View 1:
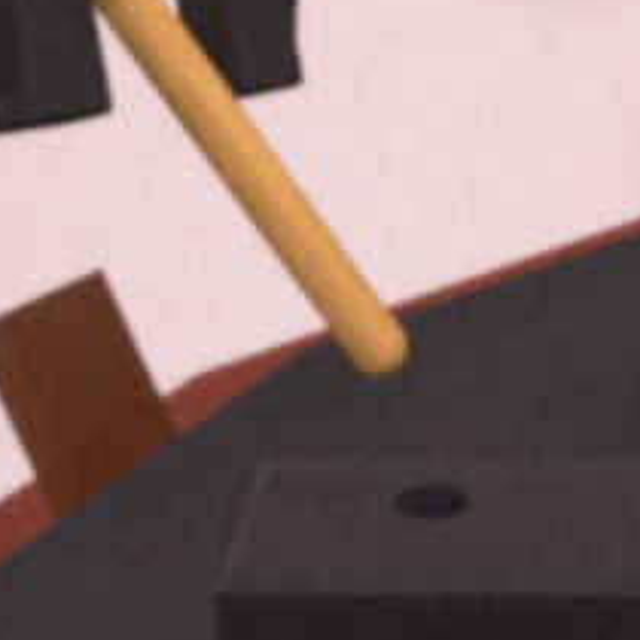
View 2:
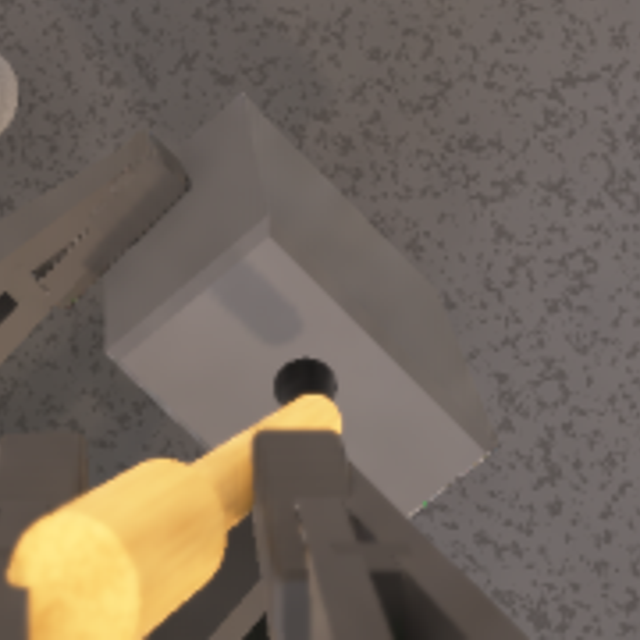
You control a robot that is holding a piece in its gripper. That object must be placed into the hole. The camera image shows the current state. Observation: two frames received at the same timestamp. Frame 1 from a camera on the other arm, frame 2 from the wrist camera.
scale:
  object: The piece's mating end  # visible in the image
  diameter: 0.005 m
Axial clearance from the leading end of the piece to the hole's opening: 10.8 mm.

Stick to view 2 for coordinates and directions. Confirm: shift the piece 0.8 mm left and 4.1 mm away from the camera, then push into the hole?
Not yet. Swing the piece's rear end 17° right and 30° away from the camera, pivoting on its tip. Then make that move, and push it straight in.
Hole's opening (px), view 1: (431, 501)
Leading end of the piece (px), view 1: (395, 370)
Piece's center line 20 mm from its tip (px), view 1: (260, 183)
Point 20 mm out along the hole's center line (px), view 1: (430, 276)
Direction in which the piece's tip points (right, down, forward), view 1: [0.57, 0.81, 0.14]
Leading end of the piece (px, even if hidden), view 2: (320, 418)
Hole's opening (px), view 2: (305, 386)
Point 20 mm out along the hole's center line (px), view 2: (335, 528)
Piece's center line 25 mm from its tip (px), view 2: (238, 475)
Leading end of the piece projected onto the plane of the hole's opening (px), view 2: (305, 349)
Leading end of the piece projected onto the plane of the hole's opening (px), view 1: (396, 486)

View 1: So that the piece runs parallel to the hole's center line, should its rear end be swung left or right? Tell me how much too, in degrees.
Right, 34°

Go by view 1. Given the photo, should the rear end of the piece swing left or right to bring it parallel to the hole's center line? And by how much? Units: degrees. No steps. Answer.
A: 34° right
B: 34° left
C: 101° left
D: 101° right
A

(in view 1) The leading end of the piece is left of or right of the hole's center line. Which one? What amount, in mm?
Left, 3.0 mm
